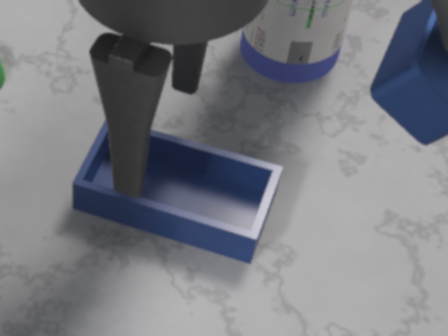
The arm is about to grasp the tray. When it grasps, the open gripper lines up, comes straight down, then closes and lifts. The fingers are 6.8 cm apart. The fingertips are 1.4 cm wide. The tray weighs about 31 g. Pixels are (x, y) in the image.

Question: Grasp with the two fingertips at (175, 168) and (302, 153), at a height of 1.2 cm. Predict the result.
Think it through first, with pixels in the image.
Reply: Way in: clear.
The fingers overlap it by 0.9 cm from their tips.
Width at the pads: 2.5 cm
Once gripped, the pads press on it head-on.
Weight: about 31 g
Center of mass: (176, 191), 2.7 cm horizontally from the middle of where it's gripped
The pads can hold that.
Answer: It's held firmly, and lifts cleanly.
